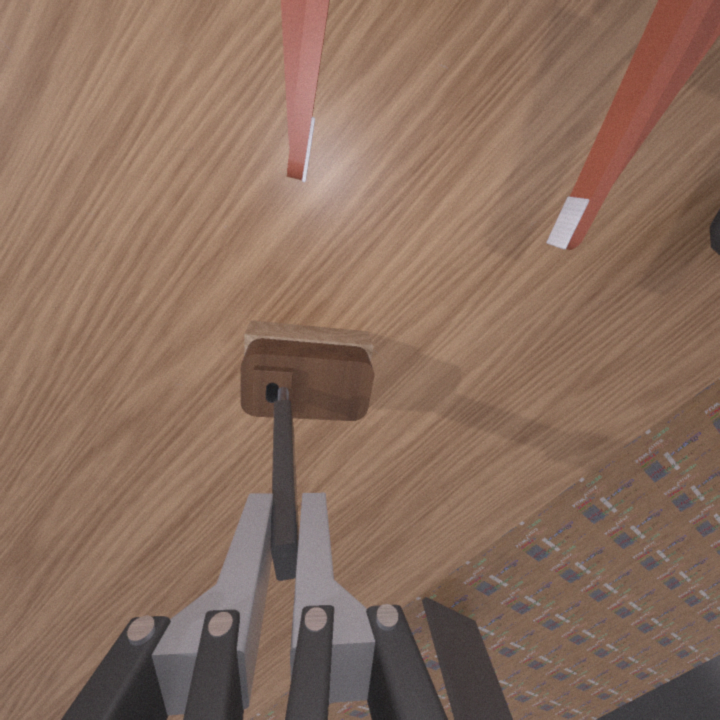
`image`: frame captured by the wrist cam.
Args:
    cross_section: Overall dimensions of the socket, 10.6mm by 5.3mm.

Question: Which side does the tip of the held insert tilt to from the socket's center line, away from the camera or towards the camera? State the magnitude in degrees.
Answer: 4 deg towards
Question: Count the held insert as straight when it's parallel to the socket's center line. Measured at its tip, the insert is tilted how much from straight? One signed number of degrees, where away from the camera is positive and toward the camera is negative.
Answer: -4°
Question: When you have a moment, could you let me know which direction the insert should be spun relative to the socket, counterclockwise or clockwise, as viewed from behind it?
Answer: Clockwise
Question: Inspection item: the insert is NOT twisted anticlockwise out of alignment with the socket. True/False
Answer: False
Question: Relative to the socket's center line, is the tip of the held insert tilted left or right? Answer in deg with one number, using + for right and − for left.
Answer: -5
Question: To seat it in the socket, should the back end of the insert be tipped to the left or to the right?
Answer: left
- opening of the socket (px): (272, 393)
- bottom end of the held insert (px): (283, 394)
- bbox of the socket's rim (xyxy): [266, 383, 278, 402]
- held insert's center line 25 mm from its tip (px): (284, 430)
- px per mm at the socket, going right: 2.2
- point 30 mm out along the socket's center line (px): (265, 432)
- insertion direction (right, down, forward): [-0.13, -0.44, 0.89]
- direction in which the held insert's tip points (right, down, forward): [-0.19, -0.52, 0.83]
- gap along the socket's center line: 0.6 mm
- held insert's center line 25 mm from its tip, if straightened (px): (280, 426)
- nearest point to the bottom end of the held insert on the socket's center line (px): (272, 393)
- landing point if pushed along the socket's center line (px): (283, 394)
